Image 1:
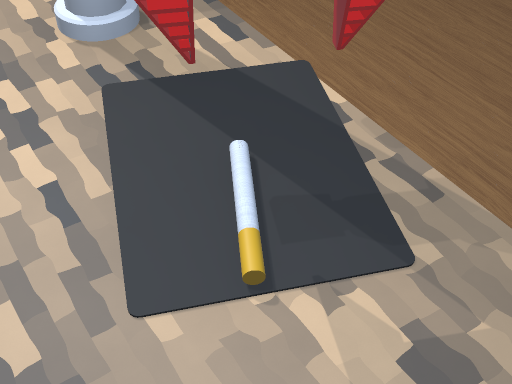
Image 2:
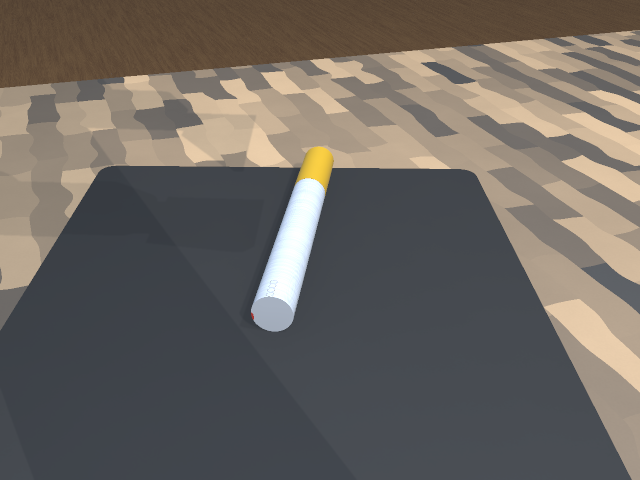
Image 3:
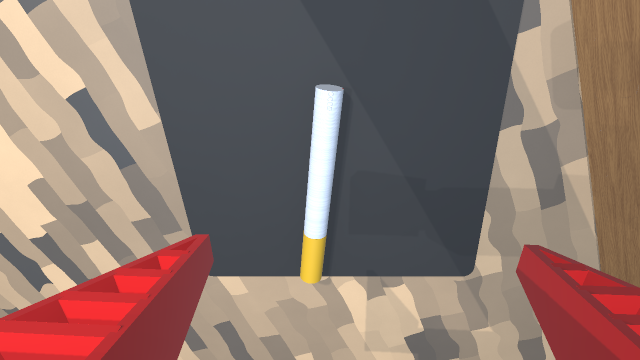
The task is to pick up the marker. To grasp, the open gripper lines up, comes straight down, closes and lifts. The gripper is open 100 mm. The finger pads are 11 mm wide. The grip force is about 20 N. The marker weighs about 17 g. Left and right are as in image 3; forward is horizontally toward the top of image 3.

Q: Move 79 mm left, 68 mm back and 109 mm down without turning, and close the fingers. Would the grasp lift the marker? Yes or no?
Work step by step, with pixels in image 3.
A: Open fingertips: [168, 224] and [308, 228]
Their height above the table: 7 mm
Way in: a finger hits the marker at [313, 241].
Answer: No

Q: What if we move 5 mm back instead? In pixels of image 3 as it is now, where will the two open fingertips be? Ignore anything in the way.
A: [213, 259] and [516, 269]

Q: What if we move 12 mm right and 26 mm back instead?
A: [255, 306] and [537, 319]

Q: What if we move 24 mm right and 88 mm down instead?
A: [307, 150] and [493, 153]
